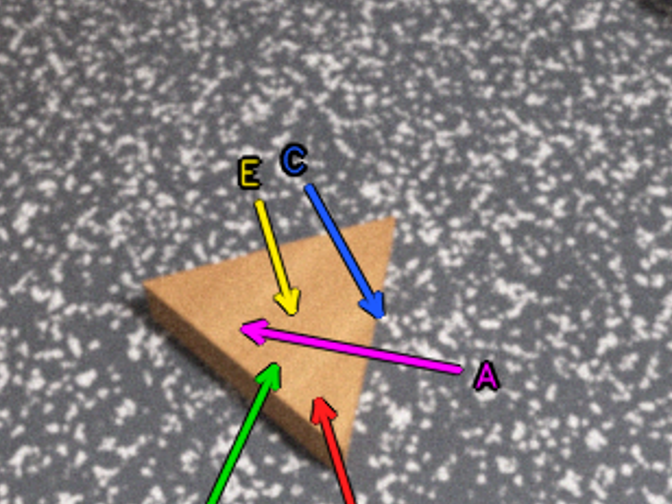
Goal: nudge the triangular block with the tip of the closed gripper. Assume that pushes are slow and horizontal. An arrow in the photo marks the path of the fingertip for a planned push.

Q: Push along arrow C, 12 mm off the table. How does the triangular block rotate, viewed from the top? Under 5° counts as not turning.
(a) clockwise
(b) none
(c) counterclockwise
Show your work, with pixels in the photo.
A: The push goes from [308, 187] to [379, 314].
In the photo, it goes mostly down.
The center of mass is at [294, 326]. Projected to the push's height, it's at [293, 318].
The push's line passes right of the center of mass.
Pushing down, right of the center of mass, turns it clockwise.
Answer: a
